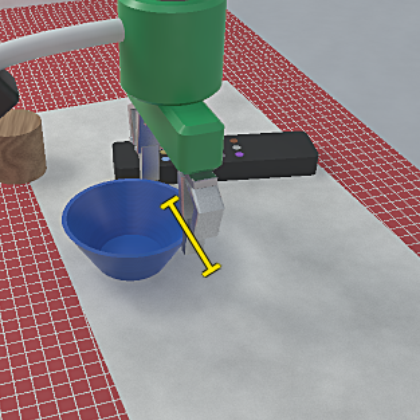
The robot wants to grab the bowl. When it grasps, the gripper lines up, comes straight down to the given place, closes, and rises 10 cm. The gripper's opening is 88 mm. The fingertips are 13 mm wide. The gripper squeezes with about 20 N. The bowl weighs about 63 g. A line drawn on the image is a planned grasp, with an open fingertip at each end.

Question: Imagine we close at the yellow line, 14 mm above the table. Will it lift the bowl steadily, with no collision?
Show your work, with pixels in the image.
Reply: Open fingertips: [169, 202] and [211, 270]
Way in: clear.
The fingers overlap it by 25 mm from their tips.
They meet a corner or a slope.
That's too steep for friction to hold.
Answer: No.
